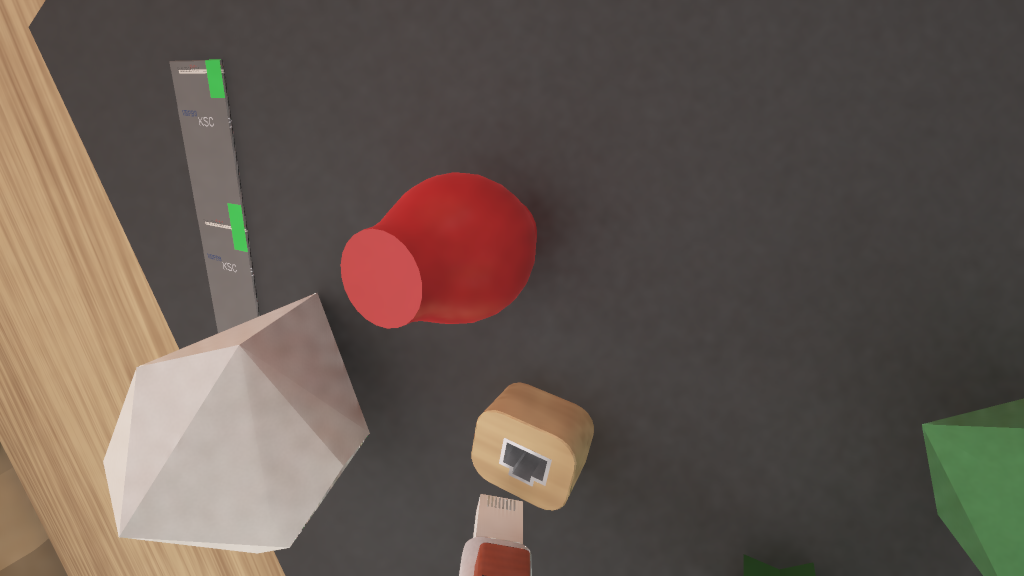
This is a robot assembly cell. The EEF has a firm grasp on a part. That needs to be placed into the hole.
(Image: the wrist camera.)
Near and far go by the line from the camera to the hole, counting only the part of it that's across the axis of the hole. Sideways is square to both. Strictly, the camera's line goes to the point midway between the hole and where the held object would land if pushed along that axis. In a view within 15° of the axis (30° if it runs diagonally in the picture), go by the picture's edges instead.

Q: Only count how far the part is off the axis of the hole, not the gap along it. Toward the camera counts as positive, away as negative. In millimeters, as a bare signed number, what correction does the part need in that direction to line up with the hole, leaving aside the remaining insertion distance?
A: 14
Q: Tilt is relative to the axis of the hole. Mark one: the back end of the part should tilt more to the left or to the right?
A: left
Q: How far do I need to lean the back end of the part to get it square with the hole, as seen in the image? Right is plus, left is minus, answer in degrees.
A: -23°
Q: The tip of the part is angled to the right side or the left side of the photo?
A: It is angled to the left side.
